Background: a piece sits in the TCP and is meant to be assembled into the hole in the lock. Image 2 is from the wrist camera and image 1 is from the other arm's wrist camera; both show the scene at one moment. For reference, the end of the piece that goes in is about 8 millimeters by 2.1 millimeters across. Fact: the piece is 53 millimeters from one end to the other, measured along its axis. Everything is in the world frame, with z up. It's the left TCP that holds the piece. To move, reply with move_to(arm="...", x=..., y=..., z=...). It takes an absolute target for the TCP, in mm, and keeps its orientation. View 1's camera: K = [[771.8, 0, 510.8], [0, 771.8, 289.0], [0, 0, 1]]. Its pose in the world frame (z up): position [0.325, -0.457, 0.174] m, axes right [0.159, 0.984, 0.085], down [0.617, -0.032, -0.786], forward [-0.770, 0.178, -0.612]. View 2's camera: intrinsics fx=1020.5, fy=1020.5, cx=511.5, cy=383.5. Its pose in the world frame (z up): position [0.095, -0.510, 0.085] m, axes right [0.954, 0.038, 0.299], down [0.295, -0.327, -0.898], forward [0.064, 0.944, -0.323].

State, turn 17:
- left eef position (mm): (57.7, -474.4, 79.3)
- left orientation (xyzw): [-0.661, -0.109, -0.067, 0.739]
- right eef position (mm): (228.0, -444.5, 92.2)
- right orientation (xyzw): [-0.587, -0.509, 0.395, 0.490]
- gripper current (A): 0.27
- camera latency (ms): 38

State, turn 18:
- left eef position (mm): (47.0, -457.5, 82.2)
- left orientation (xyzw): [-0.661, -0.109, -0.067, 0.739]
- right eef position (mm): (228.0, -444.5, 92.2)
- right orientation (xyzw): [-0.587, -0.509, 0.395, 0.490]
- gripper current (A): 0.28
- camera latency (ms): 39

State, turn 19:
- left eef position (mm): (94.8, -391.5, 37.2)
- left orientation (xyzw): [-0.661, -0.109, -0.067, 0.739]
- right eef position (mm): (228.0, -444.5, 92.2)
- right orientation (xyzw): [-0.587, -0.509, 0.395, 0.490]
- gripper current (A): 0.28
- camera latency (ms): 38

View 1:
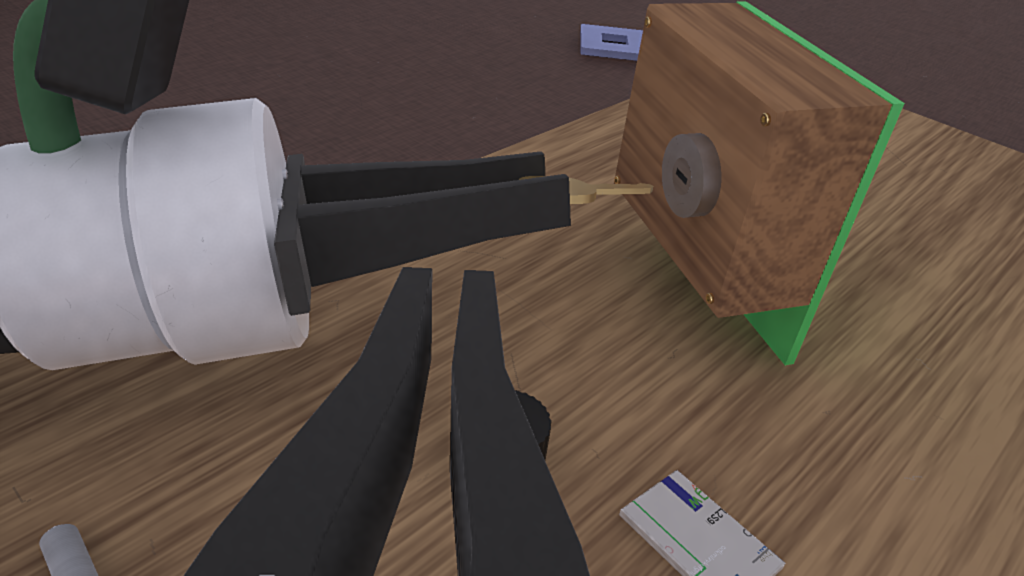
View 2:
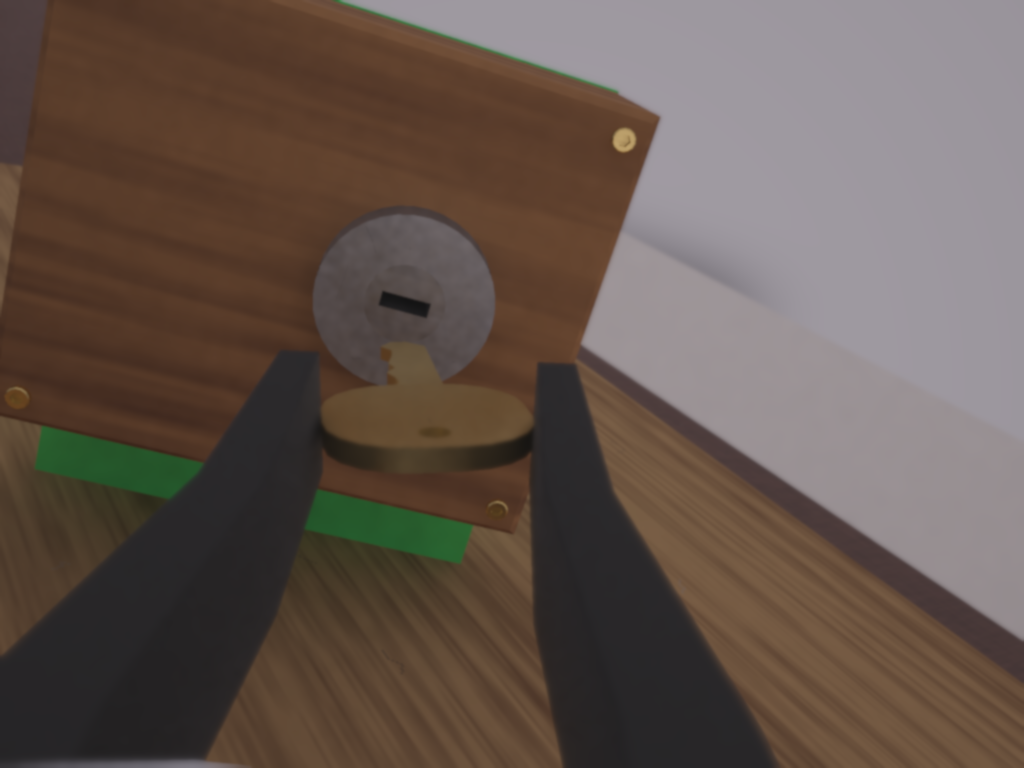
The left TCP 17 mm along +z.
move_to(arm="left", x=94.8, y=-391.5, z=54.2)

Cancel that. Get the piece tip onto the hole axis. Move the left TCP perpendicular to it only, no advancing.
move_to(arm="left", x=94.8, y=-391.5, z=41.1)
